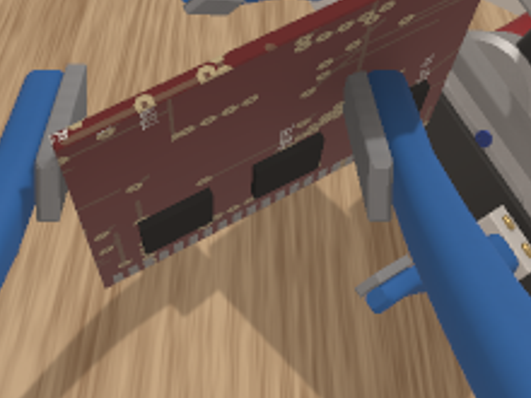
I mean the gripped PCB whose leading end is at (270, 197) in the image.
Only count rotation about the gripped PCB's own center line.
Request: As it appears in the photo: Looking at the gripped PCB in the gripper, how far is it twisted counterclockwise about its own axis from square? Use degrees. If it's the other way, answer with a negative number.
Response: 26
